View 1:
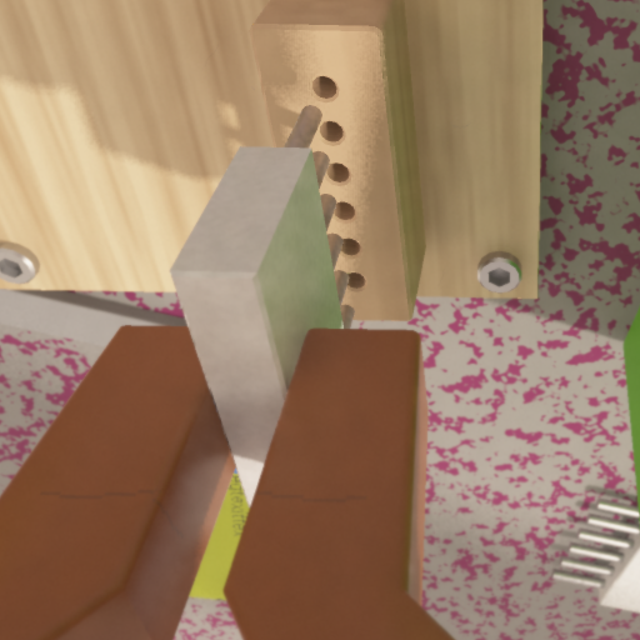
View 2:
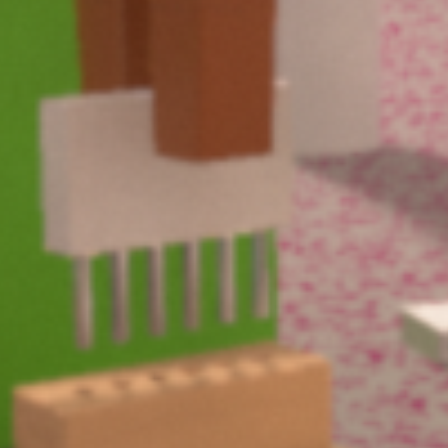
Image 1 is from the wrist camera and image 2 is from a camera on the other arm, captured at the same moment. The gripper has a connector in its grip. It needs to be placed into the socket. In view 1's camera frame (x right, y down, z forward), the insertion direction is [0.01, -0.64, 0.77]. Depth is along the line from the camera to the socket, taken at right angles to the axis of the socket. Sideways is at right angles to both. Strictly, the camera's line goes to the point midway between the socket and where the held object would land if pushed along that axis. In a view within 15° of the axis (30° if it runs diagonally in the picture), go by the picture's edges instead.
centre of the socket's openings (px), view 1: (340,193)
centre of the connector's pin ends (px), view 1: (330,221)
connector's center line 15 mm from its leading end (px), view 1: (298,312)
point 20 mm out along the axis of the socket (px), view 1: (299,309)
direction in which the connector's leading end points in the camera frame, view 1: [0.01, -0.64, 0.77]
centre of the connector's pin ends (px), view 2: (174,330)
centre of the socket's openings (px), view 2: (174,373)
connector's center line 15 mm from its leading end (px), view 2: (171,208)
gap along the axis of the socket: 5 mm
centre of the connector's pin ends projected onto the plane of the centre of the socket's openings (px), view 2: (175,373)
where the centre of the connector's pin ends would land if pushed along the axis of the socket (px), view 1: (340,194)
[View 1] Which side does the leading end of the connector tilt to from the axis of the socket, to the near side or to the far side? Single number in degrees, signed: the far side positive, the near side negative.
0
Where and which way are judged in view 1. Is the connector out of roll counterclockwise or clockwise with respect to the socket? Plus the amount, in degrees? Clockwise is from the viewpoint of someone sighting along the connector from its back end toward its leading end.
0 degrees
